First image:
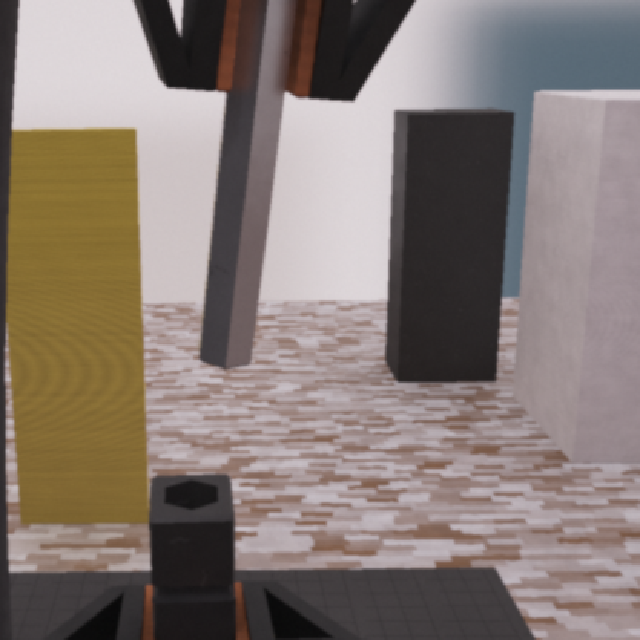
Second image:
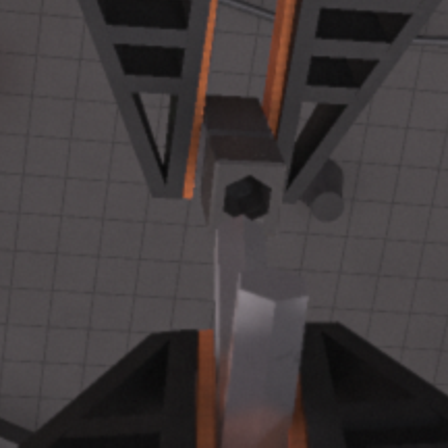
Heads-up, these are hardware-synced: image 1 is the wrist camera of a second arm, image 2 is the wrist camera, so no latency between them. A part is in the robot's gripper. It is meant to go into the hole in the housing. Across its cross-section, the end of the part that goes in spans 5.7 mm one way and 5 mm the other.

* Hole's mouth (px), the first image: (191, 494)
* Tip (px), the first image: (223, 358)
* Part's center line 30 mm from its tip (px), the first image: (260, 37)
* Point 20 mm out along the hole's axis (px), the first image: (186, 312)
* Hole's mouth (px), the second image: (247, 199)
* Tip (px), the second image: (239, 238)
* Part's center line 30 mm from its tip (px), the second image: (247, 388)
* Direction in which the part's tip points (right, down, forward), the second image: [-0.02, -0.16, 0.99]
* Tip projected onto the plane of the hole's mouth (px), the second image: (221, 174)
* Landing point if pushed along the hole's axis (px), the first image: (225, 508)
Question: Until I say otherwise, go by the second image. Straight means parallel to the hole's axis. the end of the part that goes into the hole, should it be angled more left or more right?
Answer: left
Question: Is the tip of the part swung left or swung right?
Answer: It's swung right.
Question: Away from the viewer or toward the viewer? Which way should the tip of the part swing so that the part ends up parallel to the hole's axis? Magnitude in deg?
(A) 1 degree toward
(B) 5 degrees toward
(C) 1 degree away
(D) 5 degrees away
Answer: B
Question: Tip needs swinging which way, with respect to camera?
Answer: Toward the camera.
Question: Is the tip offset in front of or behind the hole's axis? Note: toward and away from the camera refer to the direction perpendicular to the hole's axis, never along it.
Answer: In front
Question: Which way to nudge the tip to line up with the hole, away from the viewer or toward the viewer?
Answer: Away
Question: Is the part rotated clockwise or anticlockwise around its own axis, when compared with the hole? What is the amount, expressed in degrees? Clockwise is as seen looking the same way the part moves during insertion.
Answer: 0 degrees
